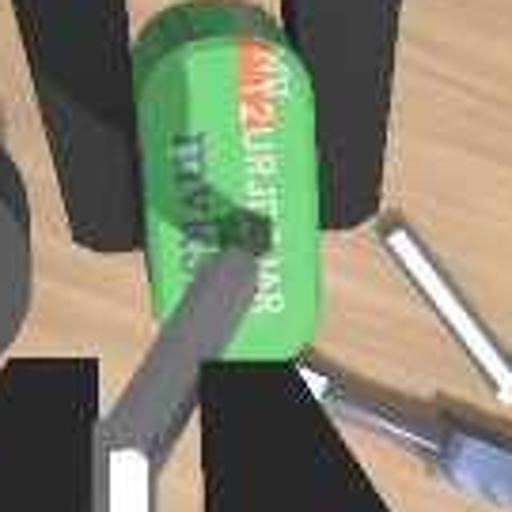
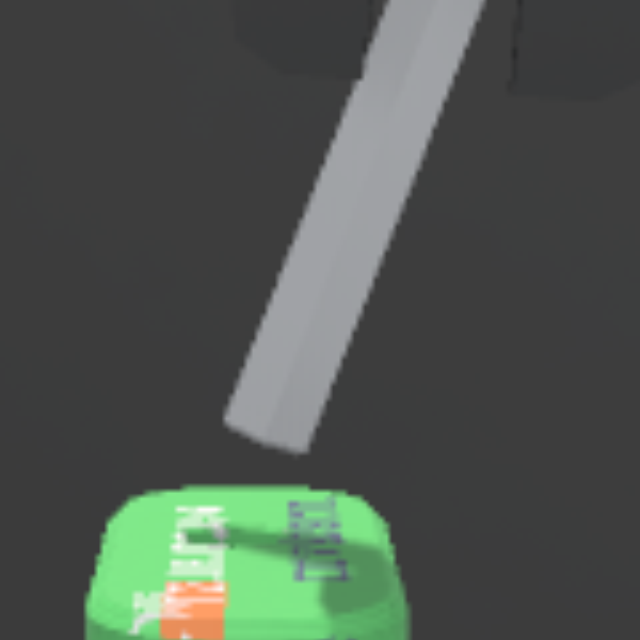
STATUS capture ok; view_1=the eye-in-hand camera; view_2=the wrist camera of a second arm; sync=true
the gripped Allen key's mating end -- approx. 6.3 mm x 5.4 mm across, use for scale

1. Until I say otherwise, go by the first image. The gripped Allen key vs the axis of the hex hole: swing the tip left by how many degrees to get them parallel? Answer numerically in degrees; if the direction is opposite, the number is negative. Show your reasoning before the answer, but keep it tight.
Tip at [234, 270]
30 mm back along its center line: [153, 411]
If it were straight, that would be at [280, 412]
The difference has a component of 120.7 px left
At about 11.47 px/mm, that's 120.7 / 11.47 = 10.5 mm
Its rear end leans asin(10.5 / 30) = 20° that way, so its tip points right
So: 20

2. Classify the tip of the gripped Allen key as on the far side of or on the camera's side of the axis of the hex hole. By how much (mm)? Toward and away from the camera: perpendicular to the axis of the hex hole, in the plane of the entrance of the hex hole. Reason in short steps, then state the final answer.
The first image: tip at [234, 270], hex hole at [244, 236]
The second image: tip at [263, 437], hex hole at [232, 535]
Let g be the gap along the axis, d the offset away from the first image's camera, and s the offset to the right in the first image
s ≈ -2.2 mm
In the first image it looks 3.0 mm out along the axis: 0.41 g + 0.91 d + 0.01 s = 3.0
In the second image it looks 6.0 mm out along the axis: 0.98 g + 0.2 d - 0.05 s = 6.0
Solving: g = 5.9 mm, d = 0.7 mm
So: Far side, 0.7 mm

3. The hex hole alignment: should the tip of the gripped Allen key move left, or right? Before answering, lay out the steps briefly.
Tip at [234, 270], hex hole at [244, 236]
Gap along the axis ≈ 5.9 mm
Pushed straight in, it lands at [226, 248]
Its miss has a component of 20.4 px left
Scale that way ≈ 9.43 px/mm
Offset = 20.4 / 9.43 = 2.2 mm
So: Right

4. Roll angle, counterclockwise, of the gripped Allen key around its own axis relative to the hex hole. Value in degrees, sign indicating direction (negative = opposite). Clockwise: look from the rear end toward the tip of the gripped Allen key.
-4
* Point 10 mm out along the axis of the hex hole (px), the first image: [258, 275]
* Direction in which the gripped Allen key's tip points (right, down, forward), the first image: [0.27, -0.26, 0.93]
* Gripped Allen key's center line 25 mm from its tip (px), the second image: [410, 65]
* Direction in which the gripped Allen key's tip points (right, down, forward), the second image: [-0.36, 0.93, 0.05]
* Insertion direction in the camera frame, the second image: [0.00, 1.00, 0.04]
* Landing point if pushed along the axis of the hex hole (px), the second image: [263, 531]
